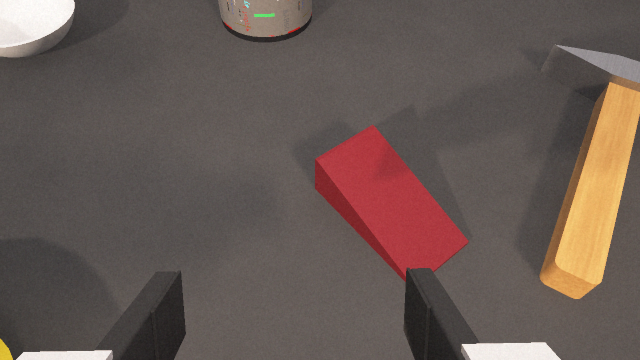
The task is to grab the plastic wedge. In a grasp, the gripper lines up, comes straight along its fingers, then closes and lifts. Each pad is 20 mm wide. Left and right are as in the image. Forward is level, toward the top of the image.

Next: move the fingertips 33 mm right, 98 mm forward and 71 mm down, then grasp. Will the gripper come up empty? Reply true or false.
true

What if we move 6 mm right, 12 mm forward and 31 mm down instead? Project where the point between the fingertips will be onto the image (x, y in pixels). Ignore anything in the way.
(314, 301)

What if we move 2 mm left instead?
(286, 301)

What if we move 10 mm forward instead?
(296, 267)

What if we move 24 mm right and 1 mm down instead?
(380, 303)

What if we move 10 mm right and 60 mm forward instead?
(328, 141)

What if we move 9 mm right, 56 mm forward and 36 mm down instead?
(323, 206)

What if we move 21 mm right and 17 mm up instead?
(378, 276)
